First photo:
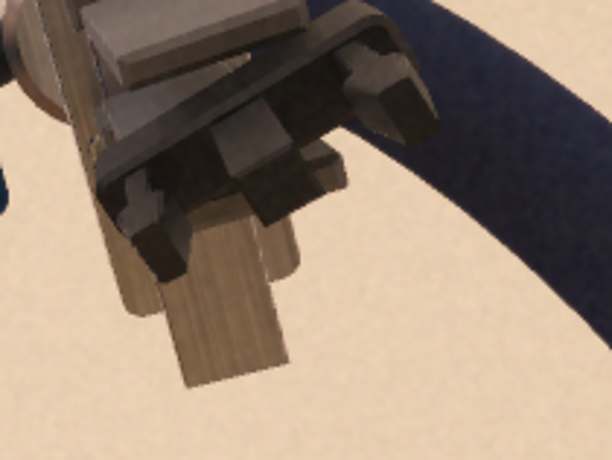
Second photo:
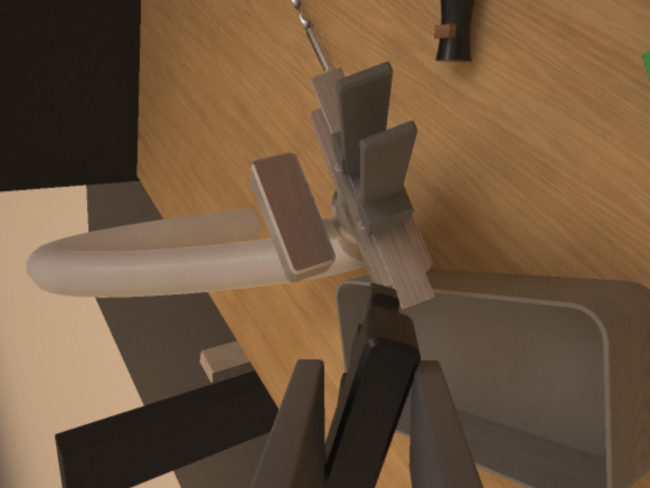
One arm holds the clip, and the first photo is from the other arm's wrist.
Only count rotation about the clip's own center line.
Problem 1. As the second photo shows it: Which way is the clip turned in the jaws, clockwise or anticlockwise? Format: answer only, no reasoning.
Clockwise

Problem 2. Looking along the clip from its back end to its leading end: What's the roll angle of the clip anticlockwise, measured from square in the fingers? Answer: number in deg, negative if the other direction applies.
-16.2

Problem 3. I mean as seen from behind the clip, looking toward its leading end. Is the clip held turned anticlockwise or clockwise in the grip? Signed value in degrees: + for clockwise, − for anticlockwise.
+16.2

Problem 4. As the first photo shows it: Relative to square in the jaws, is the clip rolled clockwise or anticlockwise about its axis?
Anticlockwise
